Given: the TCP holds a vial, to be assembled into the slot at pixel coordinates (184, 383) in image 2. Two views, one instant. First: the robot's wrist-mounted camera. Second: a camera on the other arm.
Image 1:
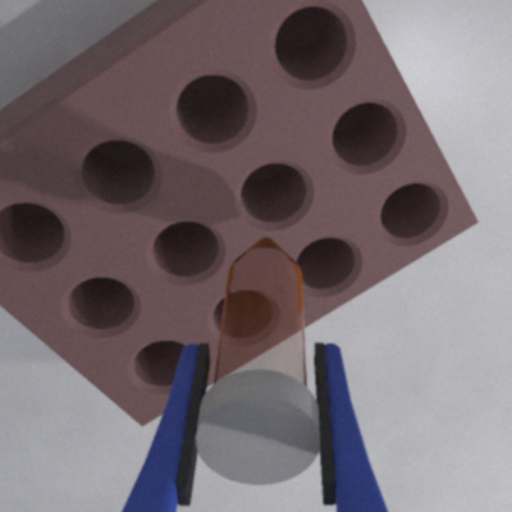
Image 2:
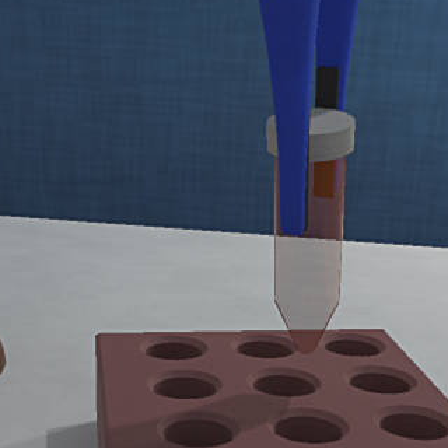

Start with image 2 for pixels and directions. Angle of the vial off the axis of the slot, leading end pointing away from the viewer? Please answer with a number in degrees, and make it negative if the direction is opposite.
10
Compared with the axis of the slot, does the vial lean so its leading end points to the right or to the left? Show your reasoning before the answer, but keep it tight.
Leading end at [305, 349]
50 mm back along its center line: [309, 197]
If it were straight, that would be at [319, 189]
The difference has a component of 11.3 px to the left
At about 3.49 px/mm, that's 11.3 / 3.49 = 3.2 mm
Its tail end leans asin(3.2 / 50) = 4° that way, so its leading end points to the right
So: Right
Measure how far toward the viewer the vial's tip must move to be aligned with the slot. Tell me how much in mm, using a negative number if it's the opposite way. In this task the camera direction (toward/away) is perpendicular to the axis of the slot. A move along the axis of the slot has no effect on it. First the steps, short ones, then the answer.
Image 2: leading end at [305, 349], slot at [184, 383]
Image 1: leading end at [266, 244], slot at [213, 112]
Let g be the gap along the axis, d the offset away from image 2's camera, and s the offset to the right in image 2
s ≈ 37.6 mm
In image 2 it looks 11.6 mm out along the axis: 0.92 g + 0.39 d - 0.03 s = 11.6
In image 1 it looks 5.4 mm across the axis (right is positive): 0.99 d + 0.17 s = 5.4
Solving: g = 14.3 mm, d = -1.0 mm
So: -1.0
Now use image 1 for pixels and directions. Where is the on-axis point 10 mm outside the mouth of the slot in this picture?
[216, 125]
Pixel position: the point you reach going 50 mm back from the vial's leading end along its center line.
[261, 364]
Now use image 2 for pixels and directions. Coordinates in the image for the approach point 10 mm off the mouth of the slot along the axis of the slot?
[185, 354]
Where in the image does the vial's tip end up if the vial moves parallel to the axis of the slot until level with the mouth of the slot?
[302, 391]
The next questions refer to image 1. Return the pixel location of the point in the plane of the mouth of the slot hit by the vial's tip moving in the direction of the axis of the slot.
[259, 220]
